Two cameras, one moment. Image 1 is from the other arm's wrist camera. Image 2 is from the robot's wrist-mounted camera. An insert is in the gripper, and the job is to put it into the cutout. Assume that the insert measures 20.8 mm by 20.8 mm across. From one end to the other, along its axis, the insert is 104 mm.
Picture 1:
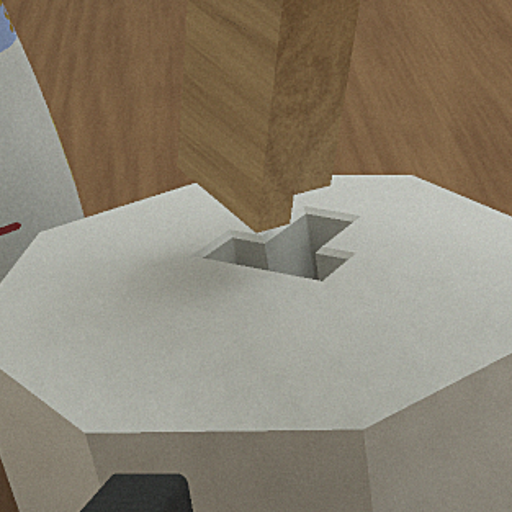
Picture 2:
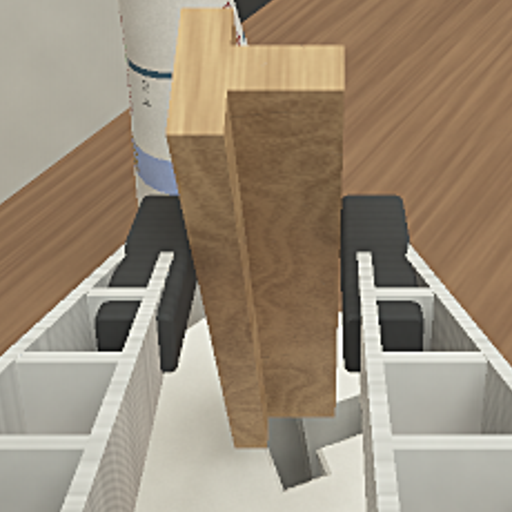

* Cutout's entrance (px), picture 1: (295, 238)
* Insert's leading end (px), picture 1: (268, 186)
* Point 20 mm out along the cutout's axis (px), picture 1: (280, 129)
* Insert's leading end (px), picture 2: (286, 401)
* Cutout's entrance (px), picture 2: (317, 426)
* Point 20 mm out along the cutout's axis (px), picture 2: (308, 367)
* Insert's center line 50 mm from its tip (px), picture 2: (276, 285)
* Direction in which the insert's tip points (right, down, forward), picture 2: [0.00, 0.57, 0.82]
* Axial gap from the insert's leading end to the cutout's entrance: 1.2 cm
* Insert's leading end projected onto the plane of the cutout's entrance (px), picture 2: (292, 435)
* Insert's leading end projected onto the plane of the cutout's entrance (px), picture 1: (278, 251)
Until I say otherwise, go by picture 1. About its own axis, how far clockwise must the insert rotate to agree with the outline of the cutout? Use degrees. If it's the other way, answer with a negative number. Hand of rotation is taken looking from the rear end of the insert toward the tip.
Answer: -20
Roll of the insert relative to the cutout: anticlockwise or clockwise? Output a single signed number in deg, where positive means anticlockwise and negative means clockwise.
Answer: -20
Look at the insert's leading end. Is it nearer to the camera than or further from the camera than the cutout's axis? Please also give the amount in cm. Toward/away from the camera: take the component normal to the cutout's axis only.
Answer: Nearer, 0.5 cm
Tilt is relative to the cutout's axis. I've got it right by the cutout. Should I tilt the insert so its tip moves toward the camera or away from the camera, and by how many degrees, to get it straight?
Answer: Tip toward the camera, 10°
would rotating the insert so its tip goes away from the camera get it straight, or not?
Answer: no
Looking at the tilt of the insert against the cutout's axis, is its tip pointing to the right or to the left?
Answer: Left
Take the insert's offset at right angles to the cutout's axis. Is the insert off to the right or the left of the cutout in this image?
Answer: The left
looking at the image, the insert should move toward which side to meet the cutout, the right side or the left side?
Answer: the right side
